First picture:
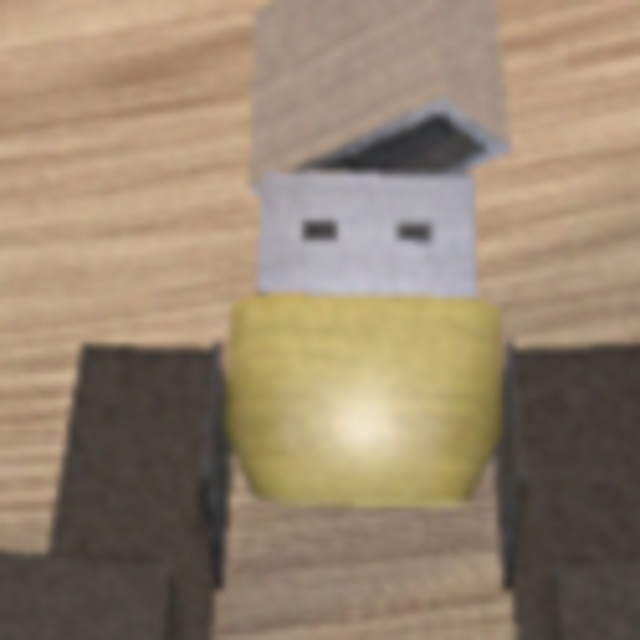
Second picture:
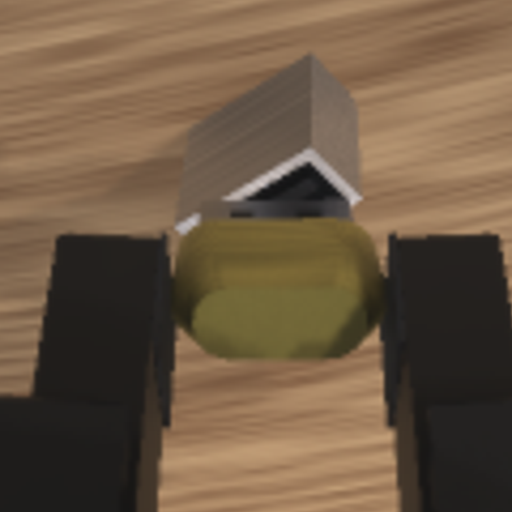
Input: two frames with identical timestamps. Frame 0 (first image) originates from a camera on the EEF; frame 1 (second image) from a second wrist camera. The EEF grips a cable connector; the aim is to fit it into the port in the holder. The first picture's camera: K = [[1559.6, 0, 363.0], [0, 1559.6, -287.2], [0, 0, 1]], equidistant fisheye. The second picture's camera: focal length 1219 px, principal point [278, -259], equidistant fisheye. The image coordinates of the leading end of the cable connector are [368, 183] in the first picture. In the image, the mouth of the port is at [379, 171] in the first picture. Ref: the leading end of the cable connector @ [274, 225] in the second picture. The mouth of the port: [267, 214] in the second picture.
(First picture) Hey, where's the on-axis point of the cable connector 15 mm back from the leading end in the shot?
[365, 345]
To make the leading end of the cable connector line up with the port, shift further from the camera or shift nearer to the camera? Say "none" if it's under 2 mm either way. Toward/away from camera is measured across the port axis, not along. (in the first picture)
none
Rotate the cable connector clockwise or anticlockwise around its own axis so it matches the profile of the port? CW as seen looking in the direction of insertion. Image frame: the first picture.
anticlockwise
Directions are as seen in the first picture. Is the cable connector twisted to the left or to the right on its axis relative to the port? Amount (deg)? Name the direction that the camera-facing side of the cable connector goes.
38 degrees right
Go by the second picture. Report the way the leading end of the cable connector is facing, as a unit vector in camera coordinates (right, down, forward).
[-0.02, 0.02, 1.00]
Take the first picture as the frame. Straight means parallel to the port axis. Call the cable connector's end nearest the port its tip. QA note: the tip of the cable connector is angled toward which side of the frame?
Right
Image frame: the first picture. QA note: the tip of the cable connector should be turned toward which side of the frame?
Left
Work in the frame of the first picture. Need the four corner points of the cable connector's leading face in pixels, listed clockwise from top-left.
[262, 169], [475, 173], [469, 195], [267, 191]
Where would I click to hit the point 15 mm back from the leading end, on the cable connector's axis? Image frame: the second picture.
[277, 272]
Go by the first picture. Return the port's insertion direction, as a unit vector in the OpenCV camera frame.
[-0.03, -0.61, 0.79]
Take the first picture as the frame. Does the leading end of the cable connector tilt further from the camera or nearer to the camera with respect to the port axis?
nearer
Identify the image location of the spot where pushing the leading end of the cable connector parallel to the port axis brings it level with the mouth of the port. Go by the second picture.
[275, 217]
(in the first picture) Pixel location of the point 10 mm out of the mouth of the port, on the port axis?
[382, 262]
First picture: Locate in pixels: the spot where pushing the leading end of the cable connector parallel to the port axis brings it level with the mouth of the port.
[368, 168]
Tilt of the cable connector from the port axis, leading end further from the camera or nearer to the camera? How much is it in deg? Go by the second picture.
19 degrees further
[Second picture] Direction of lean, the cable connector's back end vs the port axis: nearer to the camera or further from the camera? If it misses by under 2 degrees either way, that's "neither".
nearer
